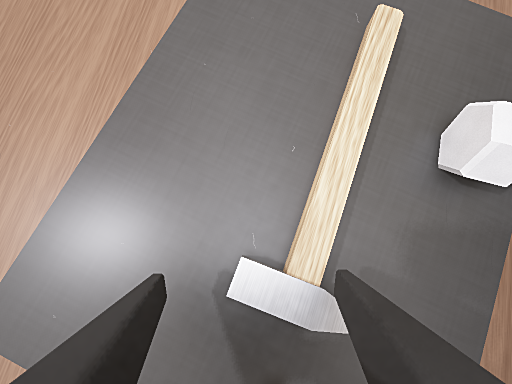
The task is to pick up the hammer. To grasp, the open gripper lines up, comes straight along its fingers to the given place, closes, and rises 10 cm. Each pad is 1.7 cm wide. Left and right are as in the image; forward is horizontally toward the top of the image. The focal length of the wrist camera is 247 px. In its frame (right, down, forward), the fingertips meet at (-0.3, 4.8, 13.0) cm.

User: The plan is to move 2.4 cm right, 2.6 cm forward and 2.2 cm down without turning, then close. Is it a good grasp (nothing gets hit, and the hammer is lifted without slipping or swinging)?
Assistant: No.

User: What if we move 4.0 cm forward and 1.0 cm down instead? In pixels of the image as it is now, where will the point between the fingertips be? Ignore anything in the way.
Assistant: (251, 211)

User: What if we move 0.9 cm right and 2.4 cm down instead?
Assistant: (265, 278)

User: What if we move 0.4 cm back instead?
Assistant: (250, 291)

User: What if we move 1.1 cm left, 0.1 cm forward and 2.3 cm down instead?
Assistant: (232, 277)
